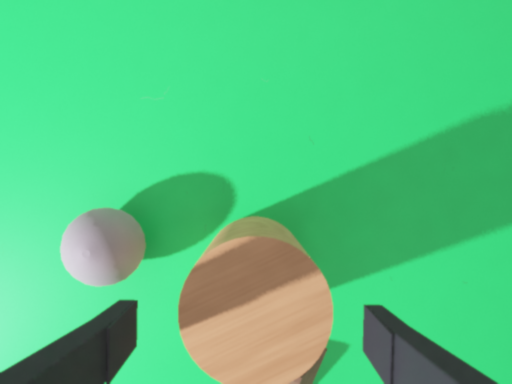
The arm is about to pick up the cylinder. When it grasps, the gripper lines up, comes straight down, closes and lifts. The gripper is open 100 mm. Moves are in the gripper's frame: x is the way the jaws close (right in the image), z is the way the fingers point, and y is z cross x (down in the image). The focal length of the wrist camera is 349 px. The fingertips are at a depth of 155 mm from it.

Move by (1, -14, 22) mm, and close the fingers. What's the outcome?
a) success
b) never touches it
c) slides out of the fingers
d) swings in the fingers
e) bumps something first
a

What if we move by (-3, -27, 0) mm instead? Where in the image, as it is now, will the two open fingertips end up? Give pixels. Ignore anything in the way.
(132, 261) and (358, 266)

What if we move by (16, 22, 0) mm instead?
(172, 372) and (397, 376)

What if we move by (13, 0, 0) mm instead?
(166, 323) and (391, 328)

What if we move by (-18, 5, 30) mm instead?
(121, 308) and (310, 312)

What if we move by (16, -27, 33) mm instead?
(188, 248) and (375, 252)

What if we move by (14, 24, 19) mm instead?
(178, 355) and (377, 359)

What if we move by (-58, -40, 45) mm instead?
(62, 220) and (238, 224)

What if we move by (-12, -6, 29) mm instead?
(133, 290) and (323, 293)
